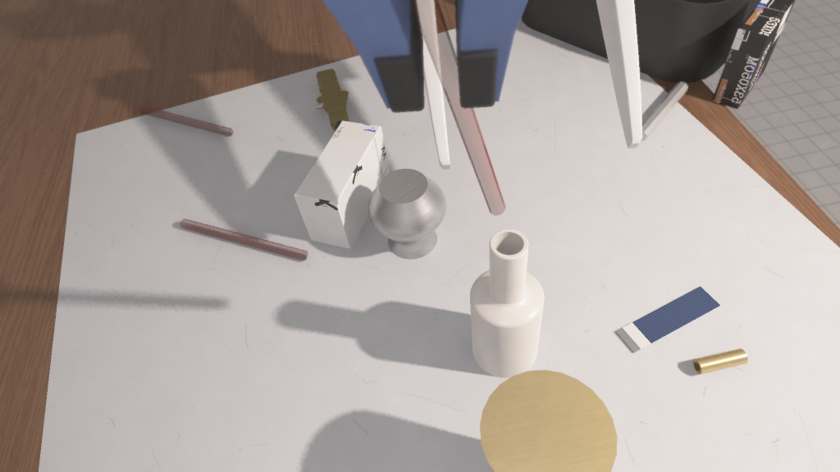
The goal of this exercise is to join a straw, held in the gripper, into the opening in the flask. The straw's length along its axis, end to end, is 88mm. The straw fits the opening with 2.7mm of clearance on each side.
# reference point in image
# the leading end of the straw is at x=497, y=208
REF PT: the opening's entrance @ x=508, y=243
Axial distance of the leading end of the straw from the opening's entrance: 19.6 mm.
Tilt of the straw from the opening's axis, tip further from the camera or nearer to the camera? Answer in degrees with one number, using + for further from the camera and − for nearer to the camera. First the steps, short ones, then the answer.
Tip at x=497, y=208
50 mm back along its center line: x=463, y=113
If it were straight, that would be at x=499, y=89
The difference has a component of 19.2 px nearer to the camera
At about 2.21 px/mm, that's 19.2 / 2.21 = 8.7 mm
Its upper end leans asin(8.7 / 50) = 10° that way, so its tip points further from the camera
=> +10

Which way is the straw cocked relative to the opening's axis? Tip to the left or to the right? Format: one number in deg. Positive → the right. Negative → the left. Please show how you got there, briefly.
Tip at x=497, y=208
50 mm back along its center line: x=463, y=113
If it were straight, that would be at x=499, y=89
The difference has a component of 33.9 px to the left
At about 3.58 px/mm, that's 33.9 / 3.58 = 9.5 mm
Its upper end leans asin(9.5 / 50) = 11° that way, so its tip points to the right
=> +11
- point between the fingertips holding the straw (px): x=441, y=72
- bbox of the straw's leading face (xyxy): [489, 201, 505, 215]
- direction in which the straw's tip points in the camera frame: [0.31, 0.48, 0.82]
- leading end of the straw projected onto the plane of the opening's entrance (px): x=496, y=243
